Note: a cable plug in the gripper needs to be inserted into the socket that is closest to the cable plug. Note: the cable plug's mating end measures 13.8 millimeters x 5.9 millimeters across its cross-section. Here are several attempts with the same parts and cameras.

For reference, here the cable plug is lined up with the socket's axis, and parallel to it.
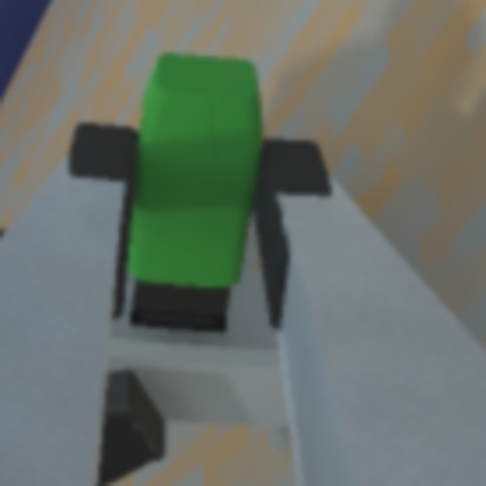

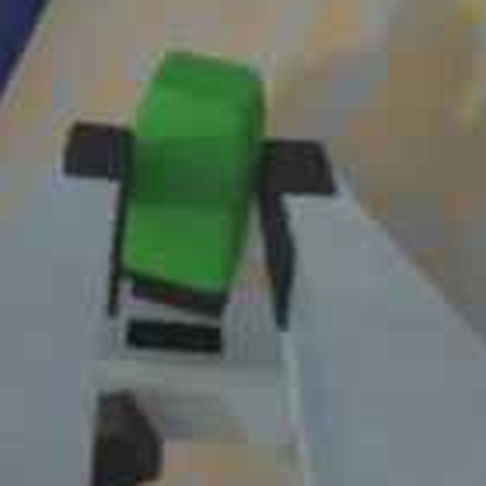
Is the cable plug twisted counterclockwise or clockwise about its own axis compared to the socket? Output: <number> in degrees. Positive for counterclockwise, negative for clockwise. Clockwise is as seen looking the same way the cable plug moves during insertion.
-16

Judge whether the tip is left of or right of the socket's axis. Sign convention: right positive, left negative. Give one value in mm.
0.0

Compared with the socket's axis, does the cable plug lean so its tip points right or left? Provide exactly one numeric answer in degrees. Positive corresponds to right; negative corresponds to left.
0

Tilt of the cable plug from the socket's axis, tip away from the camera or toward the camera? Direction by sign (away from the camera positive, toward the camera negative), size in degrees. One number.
1
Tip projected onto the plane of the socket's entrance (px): (176, 324)

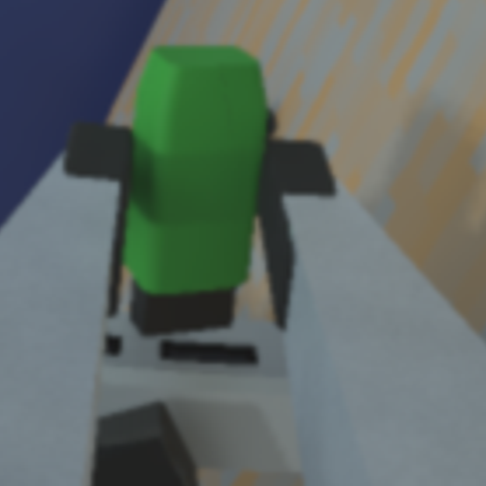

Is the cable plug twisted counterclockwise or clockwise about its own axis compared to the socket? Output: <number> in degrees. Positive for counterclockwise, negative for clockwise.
21

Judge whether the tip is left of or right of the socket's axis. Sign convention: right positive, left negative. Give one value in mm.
-4.4

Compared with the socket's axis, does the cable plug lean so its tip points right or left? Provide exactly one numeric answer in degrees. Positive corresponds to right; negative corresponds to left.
0

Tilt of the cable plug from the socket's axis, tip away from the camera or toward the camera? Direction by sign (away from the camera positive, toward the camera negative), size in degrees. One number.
0
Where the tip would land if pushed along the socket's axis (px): (177, 358)

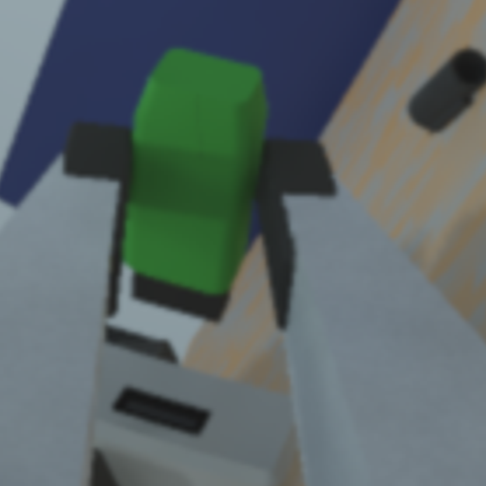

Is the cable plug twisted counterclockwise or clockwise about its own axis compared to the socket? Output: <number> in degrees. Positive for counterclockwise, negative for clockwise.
2

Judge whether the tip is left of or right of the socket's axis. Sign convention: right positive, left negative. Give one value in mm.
1.2

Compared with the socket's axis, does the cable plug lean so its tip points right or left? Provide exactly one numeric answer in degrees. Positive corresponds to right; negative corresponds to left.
-1

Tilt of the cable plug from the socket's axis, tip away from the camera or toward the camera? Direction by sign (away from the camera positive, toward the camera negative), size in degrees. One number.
6
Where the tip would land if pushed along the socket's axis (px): (171, 388)

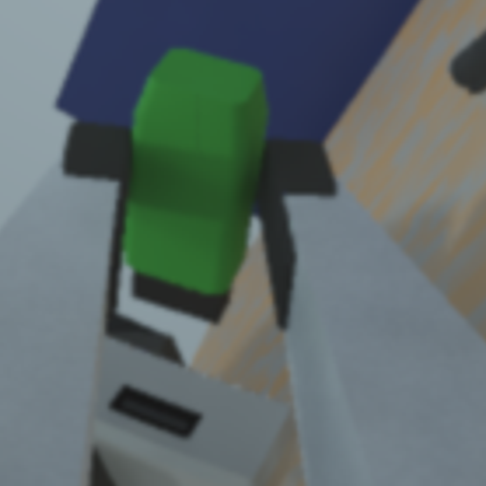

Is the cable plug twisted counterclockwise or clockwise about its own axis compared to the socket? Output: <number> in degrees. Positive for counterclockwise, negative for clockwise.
3

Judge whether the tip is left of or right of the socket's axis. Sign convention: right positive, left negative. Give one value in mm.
1.9

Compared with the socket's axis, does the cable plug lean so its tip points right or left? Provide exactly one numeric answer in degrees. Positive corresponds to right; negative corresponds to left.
0

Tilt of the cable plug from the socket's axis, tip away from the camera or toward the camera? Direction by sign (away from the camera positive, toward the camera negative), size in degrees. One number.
0
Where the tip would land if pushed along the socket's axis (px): (167, 409)

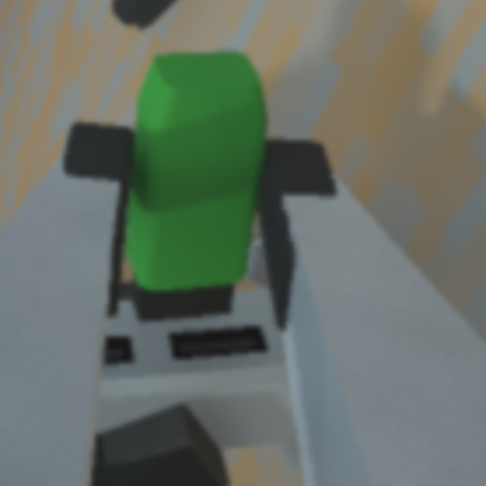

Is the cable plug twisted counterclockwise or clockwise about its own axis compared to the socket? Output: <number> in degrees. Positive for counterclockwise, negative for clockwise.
6

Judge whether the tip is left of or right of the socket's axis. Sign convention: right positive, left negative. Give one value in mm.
-5.6

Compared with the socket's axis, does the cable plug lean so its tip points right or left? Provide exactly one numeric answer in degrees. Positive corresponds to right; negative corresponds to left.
-4

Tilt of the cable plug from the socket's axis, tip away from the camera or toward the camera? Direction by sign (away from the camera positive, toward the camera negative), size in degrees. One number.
-1
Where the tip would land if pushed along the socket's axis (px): (180, 338)

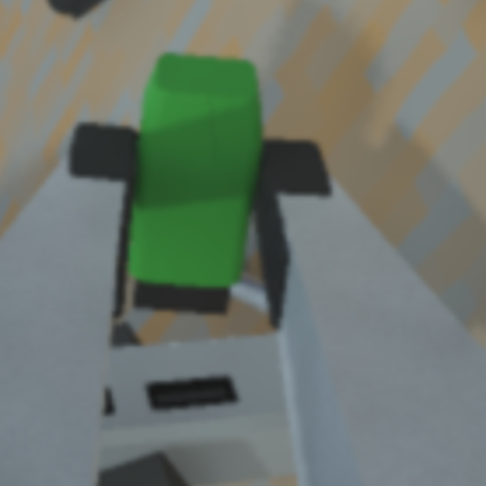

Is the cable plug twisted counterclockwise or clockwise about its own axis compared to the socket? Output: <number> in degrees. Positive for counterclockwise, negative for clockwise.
-13

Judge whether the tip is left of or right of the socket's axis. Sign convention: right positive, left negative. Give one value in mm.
-3.5

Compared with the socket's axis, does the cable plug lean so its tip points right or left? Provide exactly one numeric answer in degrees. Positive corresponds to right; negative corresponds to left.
0

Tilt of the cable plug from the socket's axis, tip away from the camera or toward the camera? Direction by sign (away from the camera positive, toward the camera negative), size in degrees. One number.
0
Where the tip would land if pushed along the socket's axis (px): (169, 393)

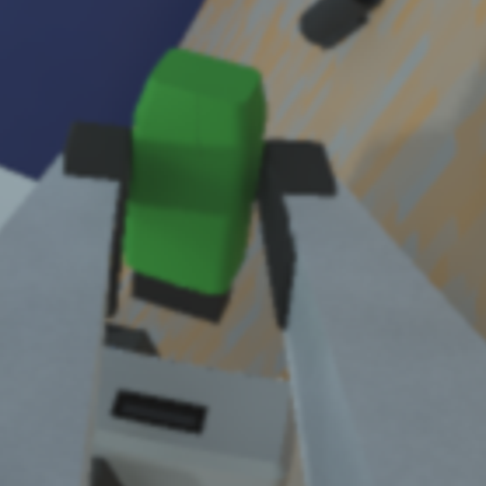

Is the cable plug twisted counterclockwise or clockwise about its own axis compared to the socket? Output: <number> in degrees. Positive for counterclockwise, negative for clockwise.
-9

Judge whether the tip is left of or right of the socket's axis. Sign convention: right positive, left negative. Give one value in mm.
1.2

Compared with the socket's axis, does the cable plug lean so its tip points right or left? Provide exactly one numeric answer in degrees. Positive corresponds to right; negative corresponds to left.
0

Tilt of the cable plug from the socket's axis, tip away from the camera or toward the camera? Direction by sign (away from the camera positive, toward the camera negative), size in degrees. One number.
0
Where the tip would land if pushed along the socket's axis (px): (170, 383)
